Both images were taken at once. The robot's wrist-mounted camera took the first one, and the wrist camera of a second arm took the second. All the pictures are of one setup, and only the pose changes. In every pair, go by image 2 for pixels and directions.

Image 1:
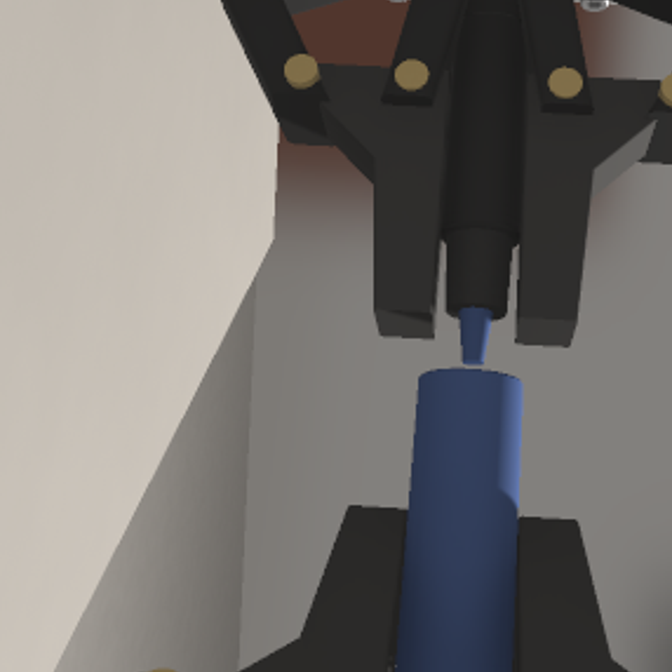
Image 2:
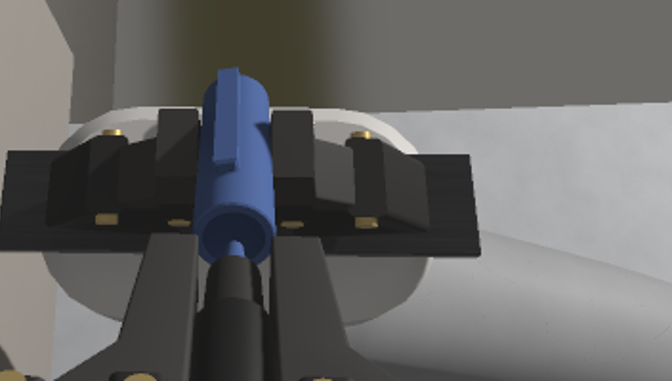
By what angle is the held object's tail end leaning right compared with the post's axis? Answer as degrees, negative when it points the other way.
-0.1
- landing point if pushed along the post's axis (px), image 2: [233, 246]

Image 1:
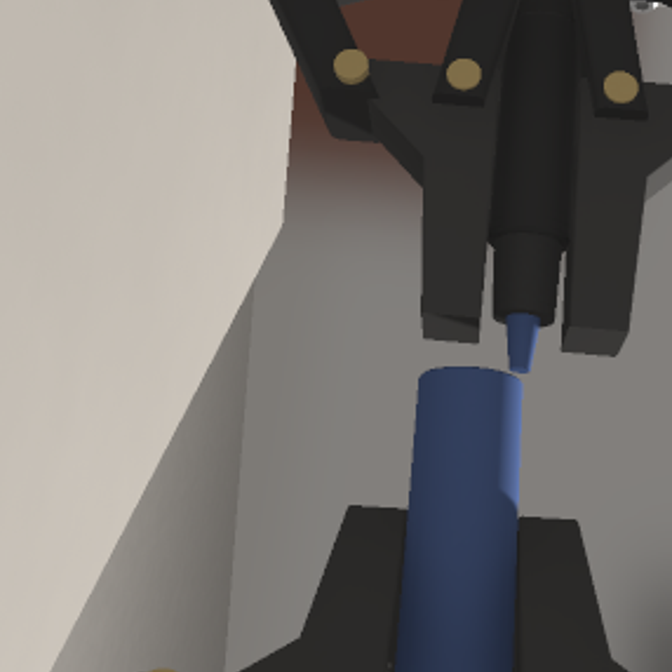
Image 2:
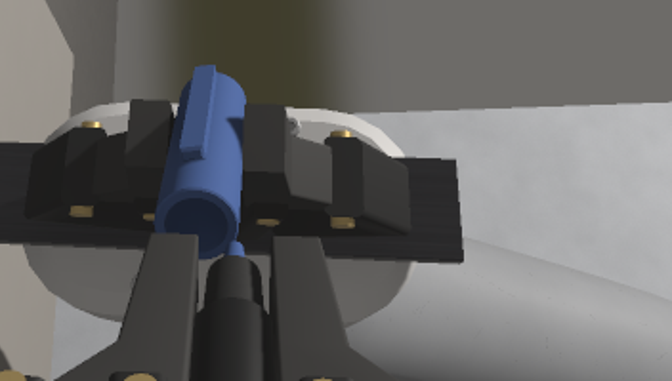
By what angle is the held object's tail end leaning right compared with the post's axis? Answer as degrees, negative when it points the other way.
1.8
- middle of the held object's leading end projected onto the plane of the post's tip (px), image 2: [195, 229]

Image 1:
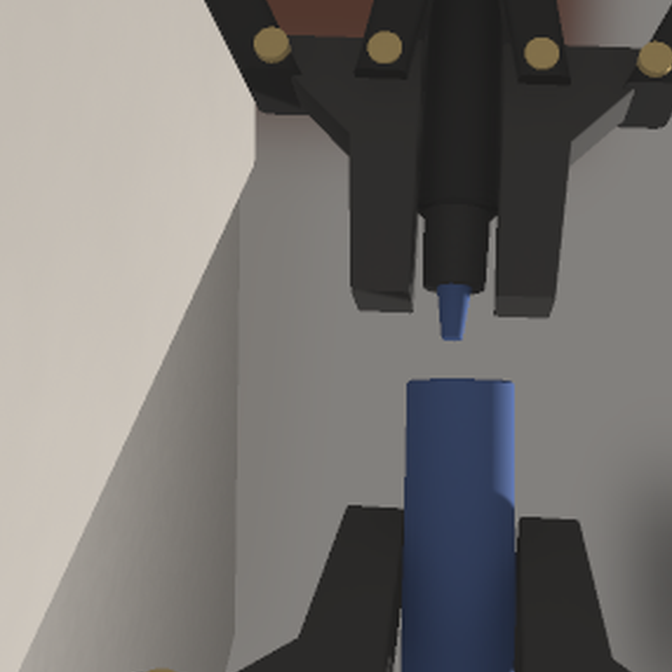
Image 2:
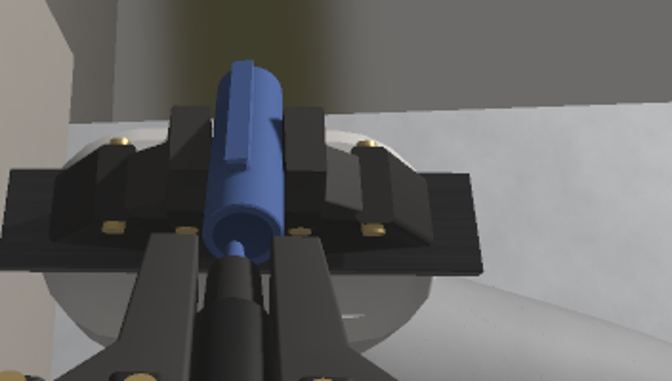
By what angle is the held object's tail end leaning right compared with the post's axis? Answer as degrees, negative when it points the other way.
1.8
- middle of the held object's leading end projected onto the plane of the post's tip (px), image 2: [242, 259]
